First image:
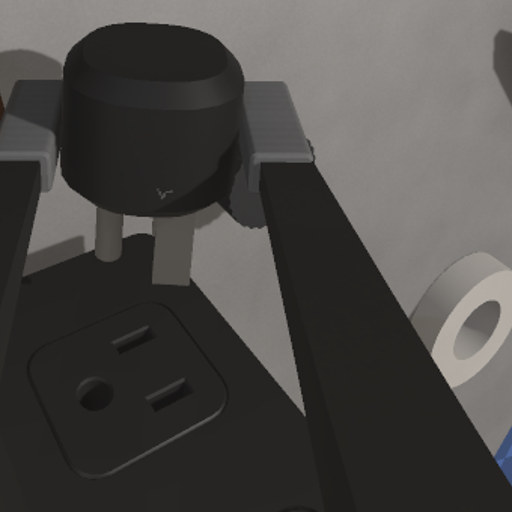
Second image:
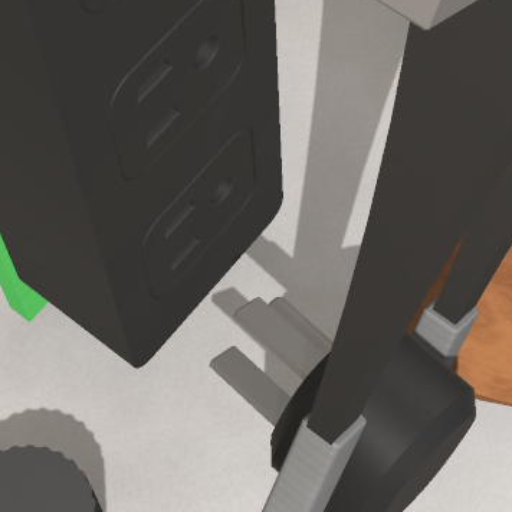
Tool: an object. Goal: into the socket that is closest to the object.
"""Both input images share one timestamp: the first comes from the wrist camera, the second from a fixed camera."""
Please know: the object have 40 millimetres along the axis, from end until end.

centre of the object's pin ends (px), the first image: [140, 256]
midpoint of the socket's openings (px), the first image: [125, 378]
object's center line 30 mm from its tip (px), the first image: [151, 104]
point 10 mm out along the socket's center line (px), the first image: [124, 334]
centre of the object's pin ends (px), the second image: [250, 318]
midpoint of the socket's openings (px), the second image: [201, 214]
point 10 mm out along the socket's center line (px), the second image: [246, 246]
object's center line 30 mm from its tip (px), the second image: [380, 435]
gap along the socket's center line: 17 mm
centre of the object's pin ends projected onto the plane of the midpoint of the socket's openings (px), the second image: [177, 265]
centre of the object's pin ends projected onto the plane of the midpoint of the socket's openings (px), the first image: [140, 328]

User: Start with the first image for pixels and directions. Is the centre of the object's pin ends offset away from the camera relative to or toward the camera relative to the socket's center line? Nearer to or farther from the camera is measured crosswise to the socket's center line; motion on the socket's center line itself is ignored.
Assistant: away

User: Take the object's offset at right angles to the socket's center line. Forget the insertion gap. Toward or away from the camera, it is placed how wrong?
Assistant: Too far away from the camera

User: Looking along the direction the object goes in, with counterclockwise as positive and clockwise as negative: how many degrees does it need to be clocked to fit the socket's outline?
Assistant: 30°

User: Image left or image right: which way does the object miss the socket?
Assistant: Image right

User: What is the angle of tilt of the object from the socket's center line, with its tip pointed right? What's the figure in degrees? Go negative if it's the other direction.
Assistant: -4

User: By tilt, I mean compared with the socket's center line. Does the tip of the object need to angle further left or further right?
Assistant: Further right

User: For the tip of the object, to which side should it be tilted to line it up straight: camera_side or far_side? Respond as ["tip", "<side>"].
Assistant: ["tip", "far_side"]

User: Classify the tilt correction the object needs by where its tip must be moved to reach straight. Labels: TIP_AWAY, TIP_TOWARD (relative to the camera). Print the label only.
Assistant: TIP_AWAY

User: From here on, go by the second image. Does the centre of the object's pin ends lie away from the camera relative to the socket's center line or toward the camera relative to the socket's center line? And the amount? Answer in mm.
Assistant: away, 5 mm

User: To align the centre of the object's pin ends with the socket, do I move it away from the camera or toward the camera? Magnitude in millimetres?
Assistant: toward, 5 mm
